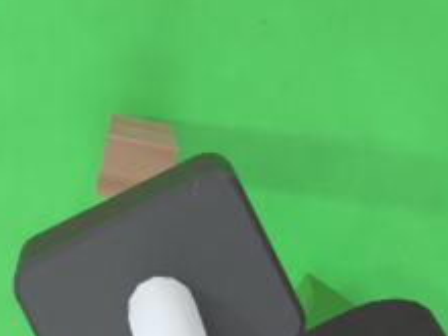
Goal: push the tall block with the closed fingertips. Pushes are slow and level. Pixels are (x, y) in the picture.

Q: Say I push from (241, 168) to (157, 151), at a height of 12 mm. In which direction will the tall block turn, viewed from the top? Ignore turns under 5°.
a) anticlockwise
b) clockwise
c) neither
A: c
